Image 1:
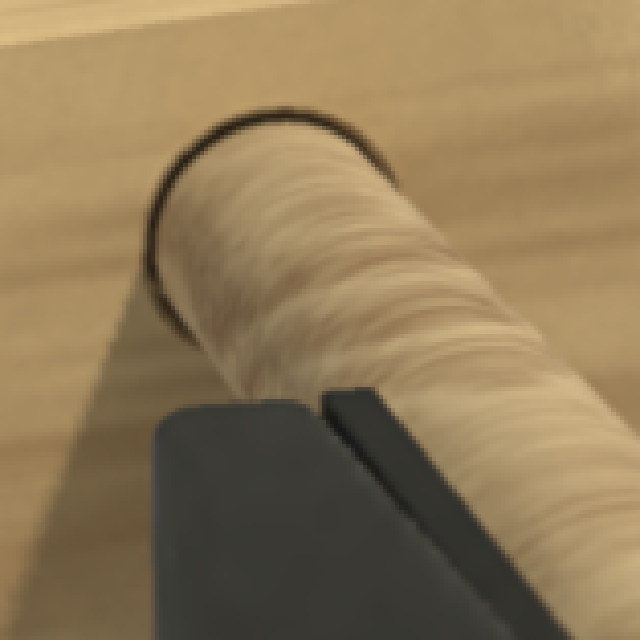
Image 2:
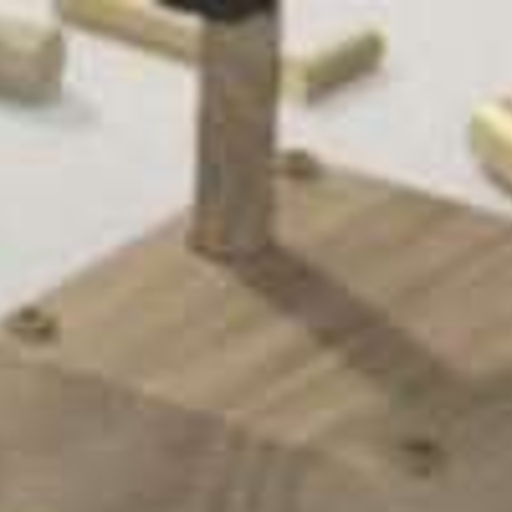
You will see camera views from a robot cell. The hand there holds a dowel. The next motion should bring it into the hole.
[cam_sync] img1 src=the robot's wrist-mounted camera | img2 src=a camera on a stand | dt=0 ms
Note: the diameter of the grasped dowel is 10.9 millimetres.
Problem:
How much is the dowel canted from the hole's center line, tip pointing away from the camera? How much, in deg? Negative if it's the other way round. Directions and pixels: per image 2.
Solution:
+0.1

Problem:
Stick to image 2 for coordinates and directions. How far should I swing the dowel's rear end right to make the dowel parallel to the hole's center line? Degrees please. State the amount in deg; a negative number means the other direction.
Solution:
-0.1

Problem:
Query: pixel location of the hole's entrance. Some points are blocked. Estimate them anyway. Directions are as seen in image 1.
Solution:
(271, 237)

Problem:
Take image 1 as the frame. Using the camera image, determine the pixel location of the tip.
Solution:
(273, 238)

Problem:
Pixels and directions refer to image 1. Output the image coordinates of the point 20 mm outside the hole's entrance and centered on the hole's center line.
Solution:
(392, 382)

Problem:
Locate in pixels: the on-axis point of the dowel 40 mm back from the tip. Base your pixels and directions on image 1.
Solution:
(551, 573)

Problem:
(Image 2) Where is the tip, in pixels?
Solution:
(232, 239)

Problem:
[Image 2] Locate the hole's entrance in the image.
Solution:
(232, 240)

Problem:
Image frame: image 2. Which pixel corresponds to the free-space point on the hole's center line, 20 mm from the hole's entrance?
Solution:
(237, 97)

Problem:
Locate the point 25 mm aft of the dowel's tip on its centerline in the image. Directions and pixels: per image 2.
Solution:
(239, 60)

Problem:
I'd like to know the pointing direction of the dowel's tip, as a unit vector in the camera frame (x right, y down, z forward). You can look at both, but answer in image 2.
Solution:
[0.01, 0.79, 0.61]

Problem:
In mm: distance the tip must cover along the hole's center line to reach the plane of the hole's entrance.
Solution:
0.2 mm

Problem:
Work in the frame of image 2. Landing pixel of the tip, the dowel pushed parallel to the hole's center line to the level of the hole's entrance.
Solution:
(232, 240)

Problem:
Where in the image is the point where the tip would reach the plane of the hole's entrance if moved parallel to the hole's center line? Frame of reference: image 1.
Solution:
(272, 237)
